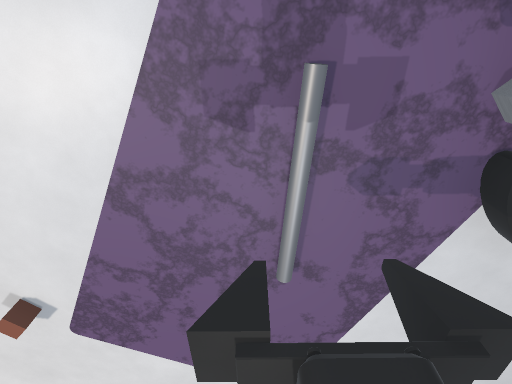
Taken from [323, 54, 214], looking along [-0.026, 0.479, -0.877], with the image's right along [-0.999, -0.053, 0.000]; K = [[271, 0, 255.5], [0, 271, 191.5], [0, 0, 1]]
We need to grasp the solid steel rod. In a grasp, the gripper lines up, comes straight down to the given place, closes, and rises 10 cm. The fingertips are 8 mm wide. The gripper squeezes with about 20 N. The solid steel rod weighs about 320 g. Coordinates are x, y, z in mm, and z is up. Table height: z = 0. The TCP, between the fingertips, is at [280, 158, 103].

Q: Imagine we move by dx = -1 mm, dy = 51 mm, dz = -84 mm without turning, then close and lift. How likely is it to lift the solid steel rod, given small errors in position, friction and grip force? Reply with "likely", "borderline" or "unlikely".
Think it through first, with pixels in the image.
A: Open fingertips: [259, 241] and [329, 240]
Their height above the table: 19 mm
Way in: clear.
Between the pads: nothing. They close 3 mm short of it.
Answer: unlikely

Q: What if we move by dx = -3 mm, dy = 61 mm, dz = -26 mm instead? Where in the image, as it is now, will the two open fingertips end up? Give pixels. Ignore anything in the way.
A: [262, 301] and [349, 300]

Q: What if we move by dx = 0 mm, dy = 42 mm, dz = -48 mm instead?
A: [260, 260] and [342, 259]

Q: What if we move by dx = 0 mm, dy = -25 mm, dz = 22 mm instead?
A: [271, 257] and [418, 256]

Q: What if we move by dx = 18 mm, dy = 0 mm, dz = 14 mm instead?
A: [230, 283] and [357, 282]

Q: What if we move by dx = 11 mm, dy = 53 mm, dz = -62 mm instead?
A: [246, 258] and [322, 258]

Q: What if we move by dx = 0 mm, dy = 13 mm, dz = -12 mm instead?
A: [263, 266] and [368, 265]

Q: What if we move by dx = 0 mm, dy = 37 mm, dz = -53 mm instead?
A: [260, 251] and [341, 250]
